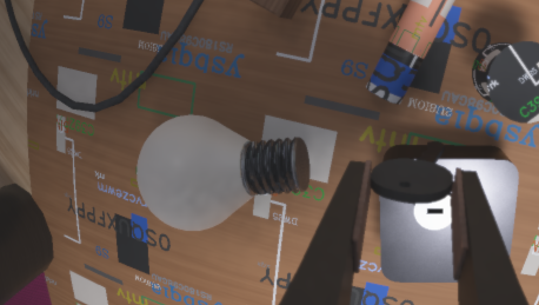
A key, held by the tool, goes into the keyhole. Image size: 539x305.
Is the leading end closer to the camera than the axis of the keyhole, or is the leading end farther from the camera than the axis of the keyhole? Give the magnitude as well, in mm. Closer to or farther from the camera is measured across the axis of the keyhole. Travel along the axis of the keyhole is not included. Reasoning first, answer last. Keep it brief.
Leading end at (437, 144), keyhole at (434, 211)
Gap along the axis ≈ 9.1 mm
Pushed straight in, it lands at (436, 139)
Its miss has a component of 70.6 px closer to the camera
Scale that way ≈ 2.15 px/mm
Offset = 70.6 / 2.15 = 32.8 mm
Answer: closer, 32.8 mm
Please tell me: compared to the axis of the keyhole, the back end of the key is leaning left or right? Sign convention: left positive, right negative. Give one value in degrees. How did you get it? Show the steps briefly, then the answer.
Leading end at (437, 144)
50 mm back along its center line: (399, 196)
If it were straight, that would be at (448, 186)
The difference has a component of 50.3 px left
At about 3.4 px/mm, that's 50.3 / 3.4 = 14.8 mm
Its back end leans asin(14.8 / 50) = 17° that way, so its leading end points right
Answer: 17
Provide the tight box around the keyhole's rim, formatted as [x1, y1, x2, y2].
[426, 207, 443, 214]
